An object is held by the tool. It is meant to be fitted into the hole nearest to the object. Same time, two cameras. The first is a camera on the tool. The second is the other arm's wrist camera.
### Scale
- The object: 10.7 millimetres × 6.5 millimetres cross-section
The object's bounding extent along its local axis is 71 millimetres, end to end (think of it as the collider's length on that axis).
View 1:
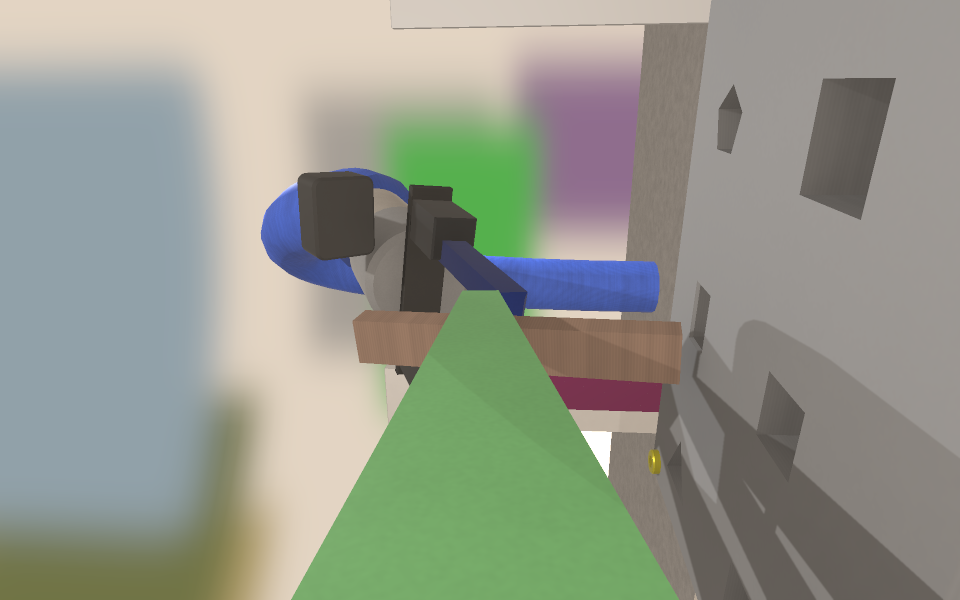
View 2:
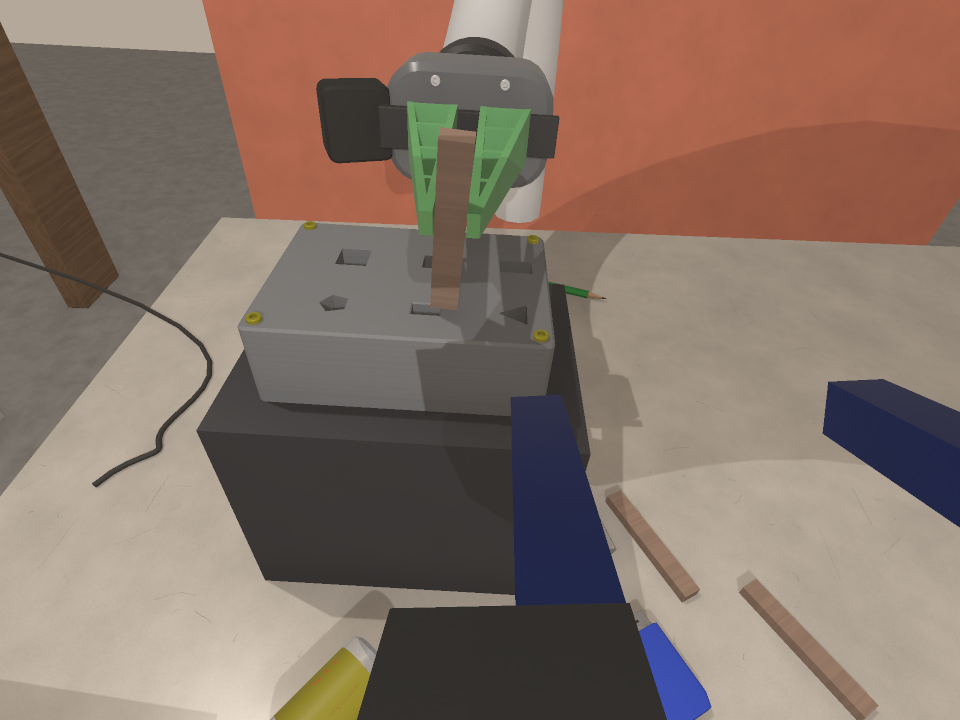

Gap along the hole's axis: 2.9 mm
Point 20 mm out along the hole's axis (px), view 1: (595, 316)
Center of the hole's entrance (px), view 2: (425, 308)
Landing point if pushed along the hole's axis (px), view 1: (695, 353)
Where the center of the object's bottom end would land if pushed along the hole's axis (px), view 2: (444, 308)
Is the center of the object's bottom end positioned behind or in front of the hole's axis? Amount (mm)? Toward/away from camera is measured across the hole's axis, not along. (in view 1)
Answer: 2.4 mm behind
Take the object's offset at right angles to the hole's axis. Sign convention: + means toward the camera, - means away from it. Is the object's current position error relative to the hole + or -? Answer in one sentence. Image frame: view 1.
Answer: The error is -.
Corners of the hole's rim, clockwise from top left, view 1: (697, 284), (709, 297), (700, 352), (690, 336)
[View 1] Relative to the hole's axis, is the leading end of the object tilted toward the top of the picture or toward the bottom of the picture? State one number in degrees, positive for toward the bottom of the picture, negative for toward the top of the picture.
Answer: 1.4
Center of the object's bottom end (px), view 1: (680, 352)
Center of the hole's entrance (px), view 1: (699, 318)
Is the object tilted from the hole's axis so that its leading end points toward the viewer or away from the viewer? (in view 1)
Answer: Toward
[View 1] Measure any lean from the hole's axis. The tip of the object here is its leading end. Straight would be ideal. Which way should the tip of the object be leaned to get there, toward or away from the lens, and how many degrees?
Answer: Away from the lens, 12.2°
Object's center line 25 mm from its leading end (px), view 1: (555, 346)
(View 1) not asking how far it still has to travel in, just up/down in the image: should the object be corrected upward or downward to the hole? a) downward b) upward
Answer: b
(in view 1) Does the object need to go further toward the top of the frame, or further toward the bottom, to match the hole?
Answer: Further toward the top
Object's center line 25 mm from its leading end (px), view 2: (448, 254)
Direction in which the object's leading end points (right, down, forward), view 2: [-0.11, 0.60, 0.79]
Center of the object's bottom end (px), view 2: (444, 302)
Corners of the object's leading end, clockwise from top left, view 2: (431, 295), (458, 298), (457, 310), (430, 307)
